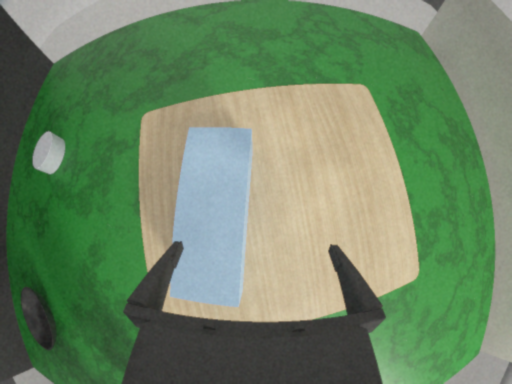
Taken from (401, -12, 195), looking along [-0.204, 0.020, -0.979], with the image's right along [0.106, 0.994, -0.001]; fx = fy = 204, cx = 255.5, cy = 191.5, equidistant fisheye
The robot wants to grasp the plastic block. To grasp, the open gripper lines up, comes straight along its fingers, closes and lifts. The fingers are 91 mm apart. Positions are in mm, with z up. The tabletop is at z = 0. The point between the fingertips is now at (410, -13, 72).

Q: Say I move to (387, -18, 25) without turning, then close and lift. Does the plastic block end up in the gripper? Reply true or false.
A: false
